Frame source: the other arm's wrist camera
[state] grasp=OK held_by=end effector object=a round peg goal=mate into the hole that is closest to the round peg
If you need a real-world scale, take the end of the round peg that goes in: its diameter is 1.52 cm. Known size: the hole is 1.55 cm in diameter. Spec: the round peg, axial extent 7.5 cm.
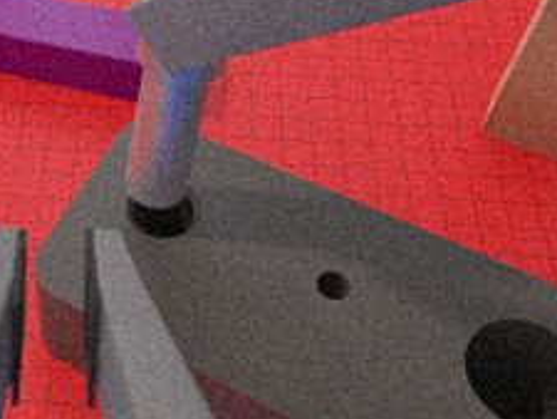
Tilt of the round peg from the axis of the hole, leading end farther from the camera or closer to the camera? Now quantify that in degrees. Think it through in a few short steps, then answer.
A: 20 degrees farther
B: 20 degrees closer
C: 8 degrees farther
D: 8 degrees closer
Leading end at (154, 188)
30 mm back along its center line: (173, 97)
If it were straight, that would be at (161, 109)
The difference has a component of 14.3 px farther from the camera
At about 3.45 px/mm, that's 14.3 / 3.45 = 4.1 mm
Its tail end leans asin(4.1 / 30) = 8° that way, so its leading end points closer to the camera
Answer: D
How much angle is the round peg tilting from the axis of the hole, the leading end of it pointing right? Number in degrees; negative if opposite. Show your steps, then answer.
Leading end at (154, 188)
30 mm back along its center line: (173, 97)
If it were straight, that would be at (161, 109)
The difference has a component of 10.7 px right
At about 4.55 px/mm, that's 10.7 / 4.55 = 2.4 mm
Its tail end leans asin(2.4 / 30) = 5° that way, so its leading end points left
Answer: -5
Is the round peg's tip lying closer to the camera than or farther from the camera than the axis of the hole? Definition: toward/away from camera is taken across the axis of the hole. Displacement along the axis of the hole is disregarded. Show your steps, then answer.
Leading end at (154, 188), hole at (163, 208)
Gap along the axis ≈ 6.3 mm
Pushed straight in, it lands at (153, 202)
Its miss has a component of 4.4 px farther from the camera
Scale that way ≈ 3.32 px/mm
Offset = 4.4 / 3.32 = 1.3 mm
Answer: Farther
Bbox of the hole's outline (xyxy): [132, 182, 195, 234]
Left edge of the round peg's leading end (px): (129, 184)
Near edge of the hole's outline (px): (161, 234)
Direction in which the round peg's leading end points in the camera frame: [-0.06, 0.71, 0.71]
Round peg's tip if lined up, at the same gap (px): (165, 193)
